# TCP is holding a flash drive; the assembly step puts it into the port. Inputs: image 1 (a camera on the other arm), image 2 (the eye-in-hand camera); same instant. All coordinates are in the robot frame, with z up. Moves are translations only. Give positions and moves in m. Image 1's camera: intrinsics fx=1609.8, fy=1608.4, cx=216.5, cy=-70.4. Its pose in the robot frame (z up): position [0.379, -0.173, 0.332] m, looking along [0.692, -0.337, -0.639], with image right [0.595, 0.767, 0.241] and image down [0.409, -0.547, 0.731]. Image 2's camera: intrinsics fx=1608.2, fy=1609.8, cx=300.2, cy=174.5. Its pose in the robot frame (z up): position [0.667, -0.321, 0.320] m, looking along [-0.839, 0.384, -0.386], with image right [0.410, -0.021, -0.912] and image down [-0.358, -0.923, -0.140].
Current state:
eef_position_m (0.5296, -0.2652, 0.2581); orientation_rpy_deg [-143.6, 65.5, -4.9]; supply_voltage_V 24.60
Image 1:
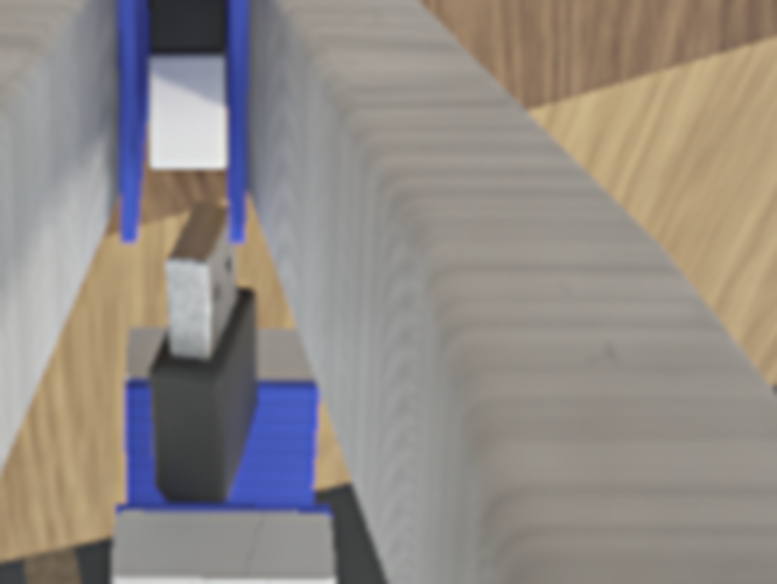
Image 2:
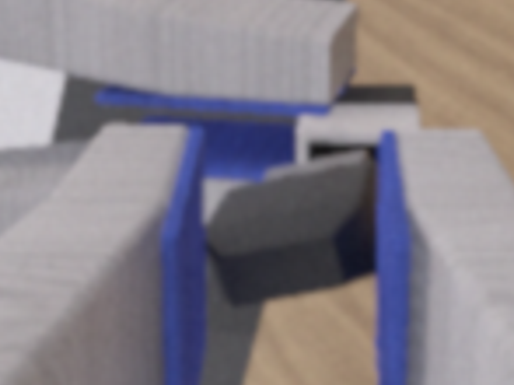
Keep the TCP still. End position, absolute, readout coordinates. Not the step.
(0.5296, -0.2652, 0.2581)
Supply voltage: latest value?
24.60 V
